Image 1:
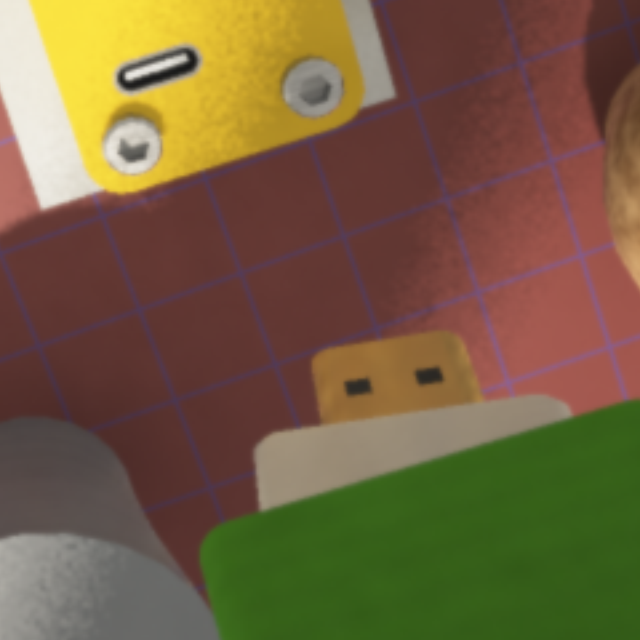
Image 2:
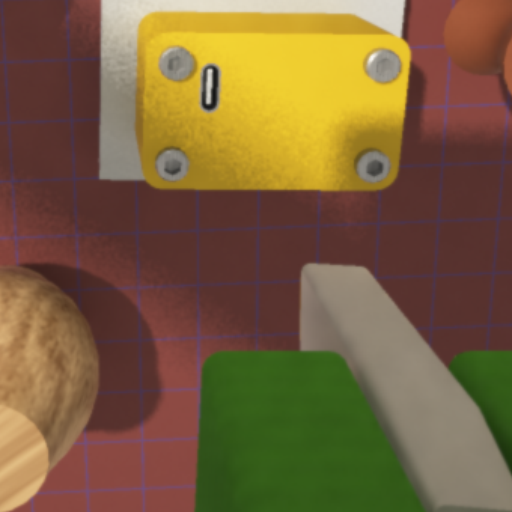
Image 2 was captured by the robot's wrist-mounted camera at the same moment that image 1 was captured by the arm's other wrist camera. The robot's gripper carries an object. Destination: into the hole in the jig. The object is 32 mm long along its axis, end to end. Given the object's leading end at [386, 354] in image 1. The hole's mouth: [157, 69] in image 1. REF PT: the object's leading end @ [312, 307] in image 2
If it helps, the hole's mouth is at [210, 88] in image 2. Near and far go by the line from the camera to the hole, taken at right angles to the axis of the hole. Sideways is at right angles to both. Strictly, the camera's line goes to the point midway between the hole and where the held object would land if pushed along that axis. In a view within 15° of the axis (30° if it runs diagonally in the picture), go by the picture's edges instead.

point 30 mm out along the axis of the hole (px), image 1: [220, 199]
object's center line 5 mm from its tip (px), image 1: [405, 425]
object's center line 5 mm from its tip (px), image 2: [326, 334]
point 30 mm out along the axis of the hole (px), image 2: [253, 162]
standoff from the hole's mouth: 5.3 cm
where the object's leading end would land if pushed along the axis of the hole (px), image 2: [209, 111]
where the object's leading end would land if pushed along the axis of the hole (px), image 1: [198, 54]
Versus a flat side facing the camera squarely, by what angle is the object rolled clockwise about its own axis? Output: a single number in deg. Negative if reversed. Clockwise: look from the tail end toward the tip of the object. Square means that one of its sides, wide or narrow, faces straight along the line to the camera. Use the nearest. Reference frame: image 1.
-1
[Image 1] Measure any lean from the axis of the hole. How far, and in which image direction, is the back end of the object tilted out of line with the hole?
12° to the left
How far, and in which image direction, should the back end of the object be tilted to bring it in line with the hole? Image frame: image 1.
12° to the right
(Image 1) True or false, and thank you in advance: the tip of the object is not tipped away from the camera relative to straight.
True
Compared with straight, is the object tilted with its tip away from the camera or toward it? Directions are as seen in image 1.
It's tilted with its tip toward the camera.
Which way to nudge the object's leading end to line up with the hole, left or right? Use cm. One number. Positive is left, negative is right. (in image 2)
-0.2
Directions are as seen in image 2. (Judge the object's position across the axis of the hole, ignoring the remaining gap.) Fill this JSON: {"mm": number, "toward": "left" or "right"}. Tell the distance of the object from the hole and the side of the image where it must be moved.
{"mm": 2, "toward": "right"}
